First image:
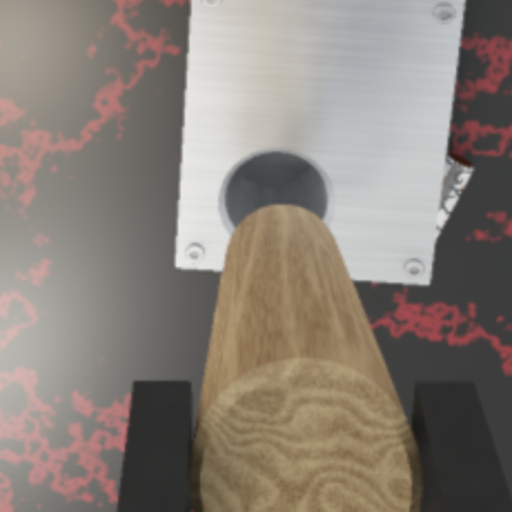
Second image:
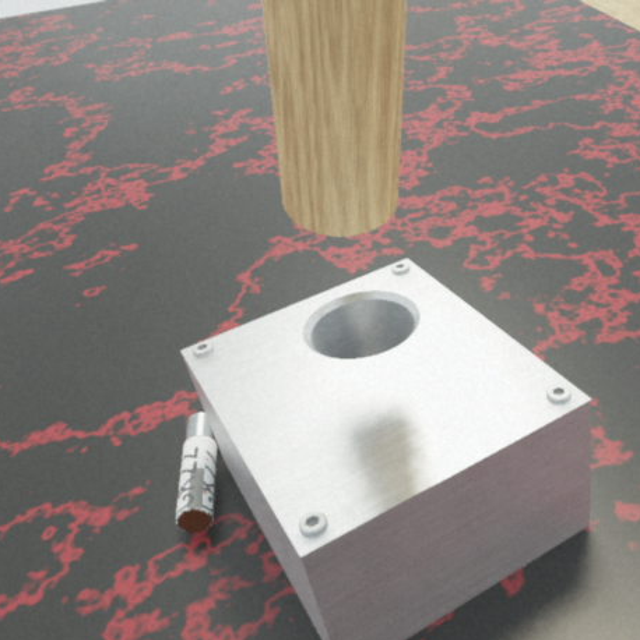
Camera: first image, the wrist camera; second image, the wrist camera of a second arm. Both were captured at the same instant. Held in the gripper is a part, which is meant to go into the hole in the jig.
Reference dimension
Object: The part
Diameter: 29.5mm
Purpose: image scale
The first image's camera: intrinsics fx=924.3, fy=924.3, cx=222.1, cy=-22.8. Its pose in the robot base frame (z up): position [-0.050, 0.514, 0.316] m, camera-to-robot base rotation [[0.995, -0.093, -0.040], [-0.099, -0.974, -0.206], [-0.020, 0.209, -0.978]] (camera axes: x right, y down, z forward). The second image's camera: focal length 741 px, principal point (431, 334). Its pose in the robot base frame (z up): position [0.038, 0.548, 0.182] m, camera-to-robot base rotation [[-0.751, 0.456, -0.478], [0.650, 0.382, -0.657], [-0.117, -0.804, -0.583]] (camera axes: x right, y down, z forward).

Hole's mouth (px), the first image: (276, 203)
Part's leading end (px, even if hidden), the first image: (282, 262)
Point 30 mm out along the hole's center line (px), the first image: (280, 253)
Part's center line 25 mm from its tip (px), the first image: (285, 287)
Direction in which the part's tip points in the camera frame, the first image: [0.04, 0.08, 1.00]
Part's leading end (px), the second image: (340, 203)
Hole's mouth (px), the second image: (361, 322)
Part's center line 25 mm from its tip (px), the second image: (338, 118)
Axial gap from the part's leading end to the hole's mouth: 40 mm
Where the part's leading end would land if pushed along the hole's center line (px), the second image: (366, 327)
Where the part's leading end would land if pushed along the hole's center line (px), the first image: (276, 193)
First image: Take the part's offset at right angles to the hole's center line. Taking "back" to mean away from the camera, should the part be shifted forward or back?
back
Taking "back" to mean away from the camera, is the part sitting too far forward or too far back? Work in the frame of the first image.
too far forward
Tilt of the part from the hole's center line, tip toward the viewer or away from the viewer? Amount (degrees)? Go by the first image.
Away, 17°
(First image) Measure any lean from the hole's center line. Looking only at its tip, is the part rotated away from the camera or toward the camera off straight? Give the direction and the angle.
Away from the camera, 17°
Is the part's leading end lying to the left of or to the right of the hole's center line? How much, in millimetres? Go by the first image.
0 mm
